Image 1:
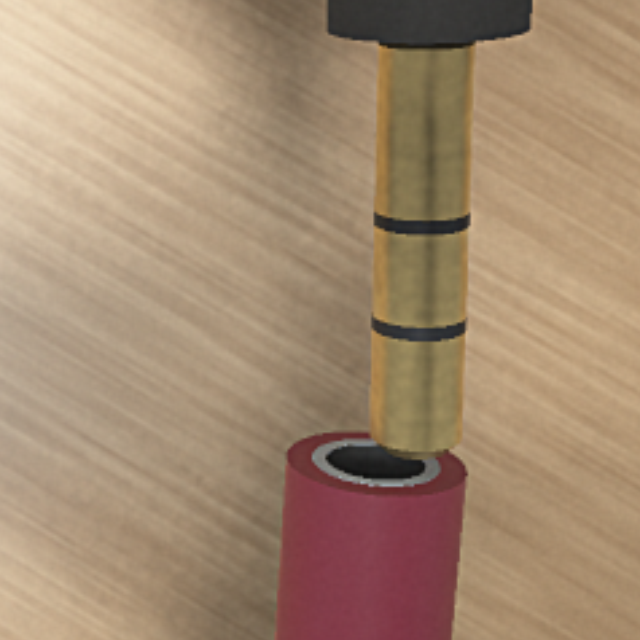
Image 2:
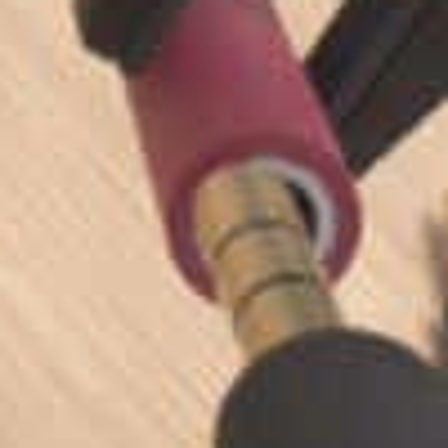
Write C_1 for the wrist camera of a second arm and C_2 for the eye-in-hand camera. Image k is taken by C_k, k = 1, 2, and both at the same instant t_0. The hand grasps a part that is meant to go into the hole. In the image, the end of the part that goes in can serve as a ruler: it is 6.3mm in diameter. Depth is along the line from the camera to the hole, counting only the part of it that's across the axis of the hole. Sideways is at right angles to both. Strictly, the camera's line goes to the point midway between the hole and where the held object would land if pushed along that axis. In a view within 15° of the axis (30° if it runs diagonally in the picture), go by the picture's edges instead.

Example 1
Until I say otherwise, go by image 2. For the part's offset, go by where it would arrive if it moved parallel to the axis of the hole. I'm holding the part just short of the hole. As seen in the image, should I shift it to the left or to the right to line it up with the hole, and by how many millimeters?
To the right, 1.1 mm

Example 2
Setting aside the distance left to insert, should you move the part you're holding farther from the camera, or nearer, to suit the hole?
Farther

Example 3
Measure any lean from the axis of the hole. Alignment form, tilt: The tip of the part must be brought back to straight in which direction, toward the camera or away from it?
The tip must be brought back 3° away from the camera.

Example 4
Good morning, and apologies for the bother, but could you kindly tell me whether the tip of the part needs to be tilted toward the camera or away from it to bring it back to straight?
Away
